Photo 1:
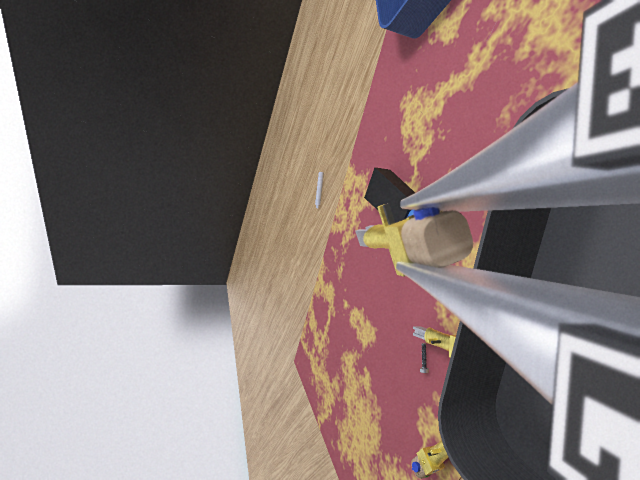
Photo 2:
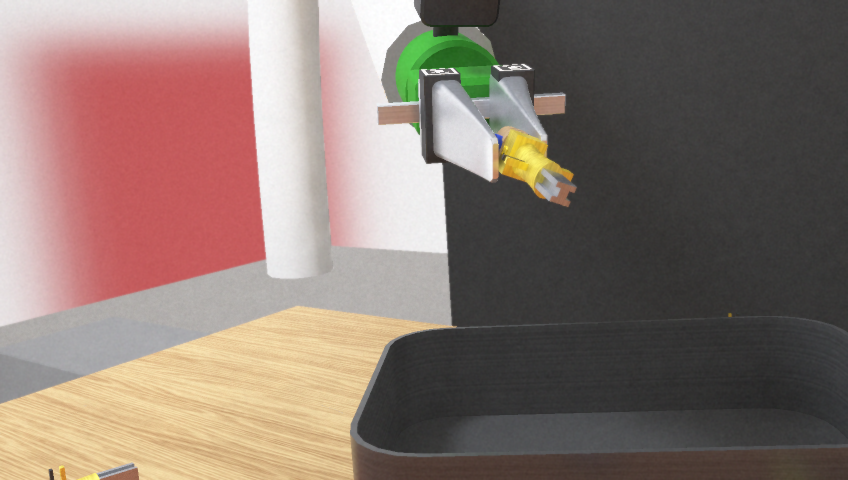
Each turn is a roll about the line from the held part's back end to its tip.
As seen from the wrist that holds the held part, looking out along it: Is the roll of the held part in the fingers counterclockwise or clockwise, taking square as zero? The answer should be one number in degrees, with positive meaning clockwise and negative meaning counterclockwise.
-22.5
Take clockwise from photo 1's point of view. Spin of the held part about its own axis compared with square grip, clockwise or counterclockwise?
counterclockwise
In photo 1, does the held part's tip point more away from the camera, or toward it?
away
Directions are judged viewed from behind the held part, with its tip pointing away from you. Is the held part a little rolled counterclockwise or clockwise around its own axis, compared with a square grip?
counterclockwise
